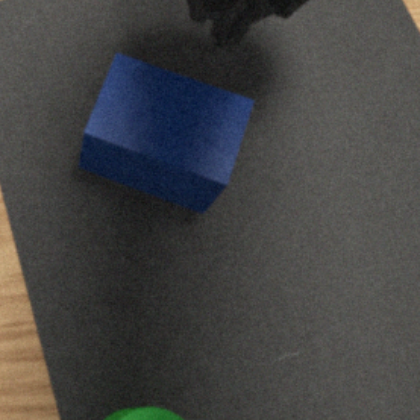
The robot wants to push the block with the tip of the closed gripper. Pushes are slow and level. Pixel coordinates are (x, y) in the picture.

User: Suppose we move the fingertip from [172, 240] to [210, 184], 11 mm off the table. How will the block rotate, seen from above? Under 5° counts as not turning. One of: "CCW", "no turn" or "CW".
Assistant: CCW
